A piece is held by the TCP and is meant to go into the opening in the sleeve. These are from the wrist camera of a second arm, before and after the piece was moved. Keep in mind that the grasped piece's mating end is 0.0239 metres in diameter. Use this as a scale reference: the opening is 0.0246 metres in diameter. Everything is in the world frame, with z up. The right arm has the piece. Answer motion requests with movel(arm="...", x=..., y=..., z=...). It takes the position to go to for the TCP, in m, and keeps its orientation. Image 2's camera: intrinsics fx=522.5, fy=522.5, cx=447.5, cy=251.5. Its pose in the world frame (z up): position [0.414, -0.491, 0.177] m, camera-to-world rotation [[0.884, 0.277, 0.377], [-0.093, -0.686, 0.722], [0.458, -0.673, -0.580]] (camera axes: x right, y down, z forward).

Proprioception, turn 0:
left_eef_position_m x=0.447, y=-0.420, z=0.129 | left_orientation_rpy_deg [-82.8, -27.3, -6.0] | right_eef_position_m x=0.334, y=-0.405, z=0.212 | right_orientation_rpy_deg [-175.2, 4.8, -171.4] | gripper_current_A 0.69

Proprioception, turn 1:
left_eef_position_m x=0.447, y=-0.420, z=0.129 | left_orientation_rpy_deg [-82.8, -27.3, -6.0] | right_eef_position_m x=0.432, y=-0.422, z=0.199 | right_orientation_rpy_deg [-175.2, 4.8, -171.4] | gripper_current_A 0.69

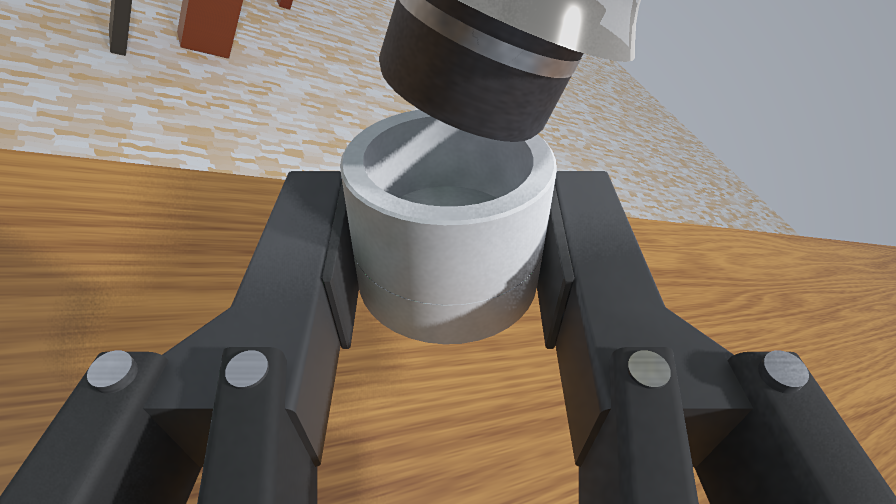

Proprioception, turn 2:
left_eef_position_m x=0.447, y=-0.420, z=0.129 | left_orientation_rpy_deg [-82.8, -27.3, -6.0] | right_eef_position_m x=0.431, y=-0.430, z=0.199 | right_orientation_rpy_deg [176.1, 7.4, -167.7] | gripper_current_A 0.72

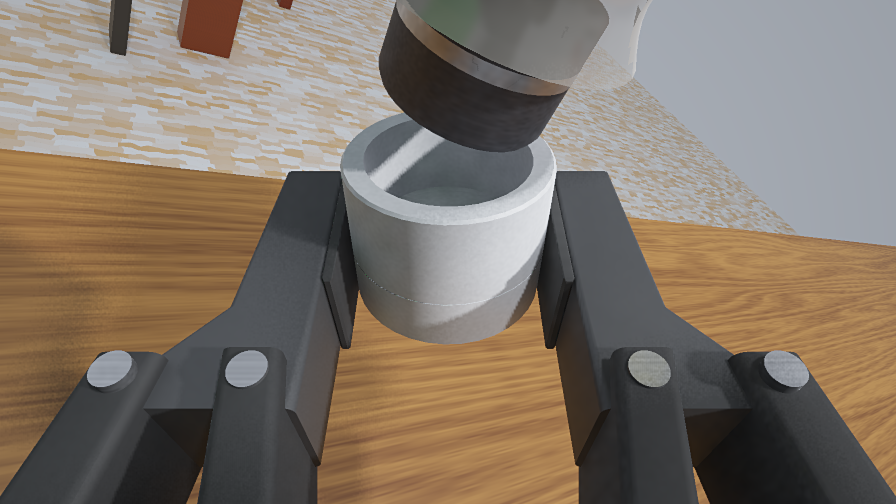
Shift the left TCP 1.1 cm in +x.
movel(arm="left", x=0.458, y=-0.420, z=0.129)
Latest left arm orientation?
[-82.8, -27.3, -6.0]
